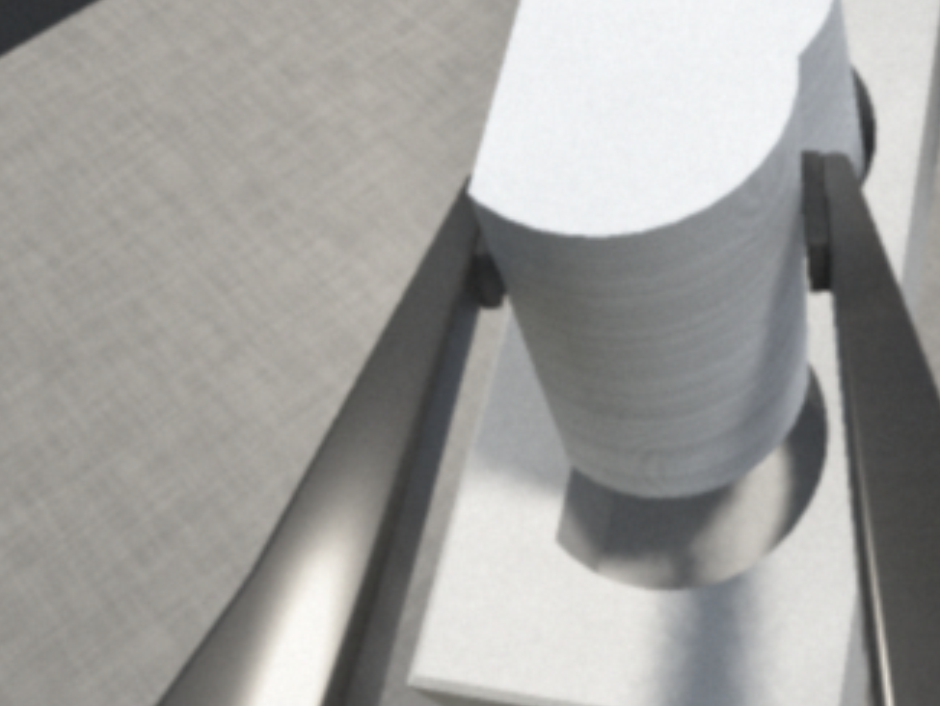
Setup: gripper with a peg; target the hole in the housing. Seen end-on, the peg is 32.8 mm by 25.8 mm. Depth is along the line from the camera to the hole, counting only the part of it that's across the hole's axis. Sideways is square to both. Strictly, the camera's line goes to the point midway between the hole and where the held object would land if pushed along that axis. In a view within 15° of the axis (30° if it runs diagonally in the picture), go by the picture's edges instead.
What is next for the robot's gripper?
Tilt the peg's rear end 6 degrees left, pivoting on its tip. Roll it 2 degrees clockwise, as seen from its rear end. Shift the peg 3.2 mm left and 4.9 mm closer to the camera. Then slide it straight in.
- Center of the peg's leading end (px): [669, 365]
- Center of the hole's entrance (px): [673, 435]
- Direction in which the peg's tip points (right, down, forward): [0.06, 0.53, 0.84]
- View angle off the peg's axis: 26 degrees
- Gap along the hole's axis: 7.9 mm
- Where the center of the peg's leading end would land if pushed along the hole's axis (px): [680, 389]
